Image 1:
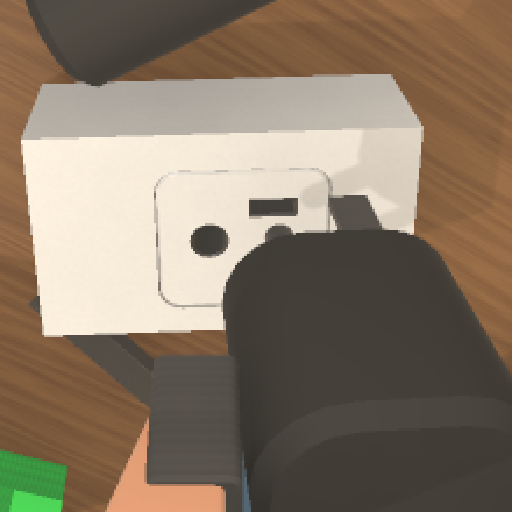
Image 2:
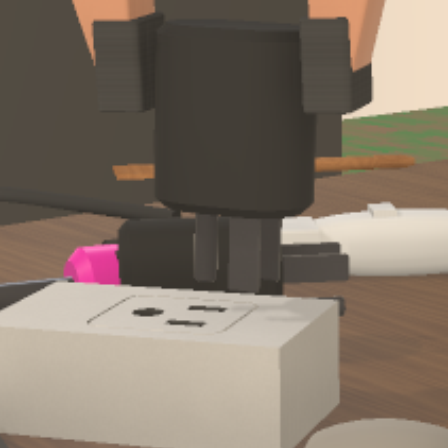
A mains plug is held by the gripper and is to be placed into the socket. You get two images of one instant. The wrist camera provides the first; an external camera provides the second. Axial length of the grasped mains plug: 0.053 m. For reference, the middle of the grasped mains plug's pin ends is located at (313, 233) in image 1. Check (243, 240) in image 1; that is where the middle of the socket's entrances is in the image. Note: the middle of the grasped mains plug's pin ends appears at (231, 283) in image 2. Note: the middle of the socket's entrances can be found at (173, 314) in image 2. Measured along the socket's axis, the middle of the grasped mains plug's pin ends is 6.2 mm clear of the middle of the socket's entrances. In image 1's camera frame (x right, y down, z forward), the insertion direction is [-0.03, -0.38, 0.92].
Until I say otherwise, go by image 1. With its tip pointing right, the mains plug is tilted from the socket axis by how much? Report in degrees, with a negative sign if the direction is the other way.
-2
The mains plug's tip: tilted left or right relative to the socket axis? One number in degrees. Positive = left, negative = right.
2
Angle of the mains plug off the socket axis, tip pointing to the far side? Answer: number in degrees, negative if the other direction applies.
1
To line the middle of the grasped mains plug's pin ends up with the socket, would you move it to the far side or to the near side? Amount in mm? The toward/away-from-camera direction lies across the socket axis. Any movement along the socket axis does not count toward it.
2.9 mm to the far side
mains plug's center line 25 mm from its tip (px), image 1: (347, 330)
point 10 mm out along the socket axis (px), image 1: (247, 274)
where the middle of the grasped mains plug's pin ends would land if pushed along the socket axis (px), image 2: (232, 312)
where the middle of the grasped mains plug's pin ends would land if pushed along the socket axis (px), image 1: (308, 213)
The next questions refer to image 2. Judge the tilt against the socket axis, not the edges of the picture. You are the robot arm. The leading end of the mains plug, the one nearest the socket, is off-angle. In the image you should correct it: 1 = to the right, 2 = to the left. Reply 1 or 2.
1
